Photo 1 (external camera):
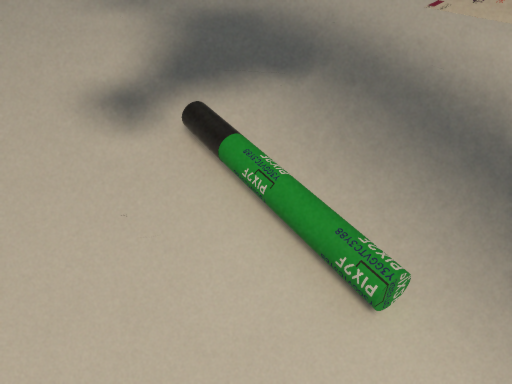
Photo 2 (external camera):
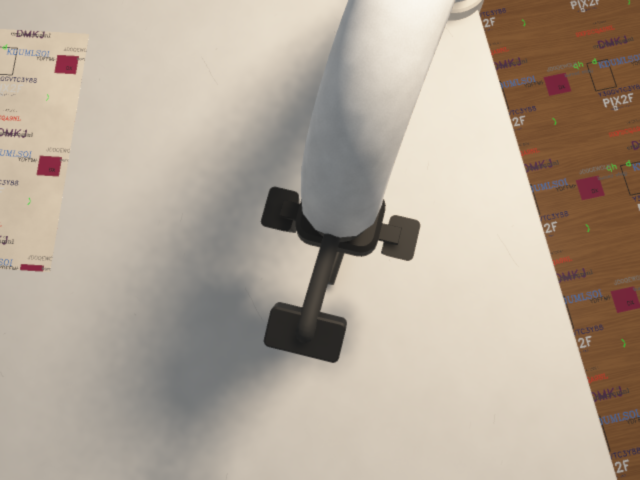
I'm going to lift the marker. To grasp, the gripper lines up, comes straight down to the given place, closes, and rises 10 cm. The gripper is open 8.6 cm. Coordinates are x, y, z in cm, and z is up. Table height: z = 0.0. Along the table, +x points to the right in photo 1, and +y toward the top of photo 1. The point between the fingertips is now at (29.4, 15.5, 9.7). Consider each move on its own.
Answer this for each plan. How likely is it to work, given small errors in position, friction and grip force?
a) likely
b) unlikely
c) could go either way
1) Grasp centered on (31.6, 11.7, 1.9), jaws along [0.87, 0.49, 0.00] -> b
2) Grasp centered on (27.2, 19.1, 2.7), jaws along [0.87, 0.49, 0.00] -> b
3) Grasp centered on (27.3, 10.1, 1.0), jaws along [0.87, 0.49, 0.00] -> b
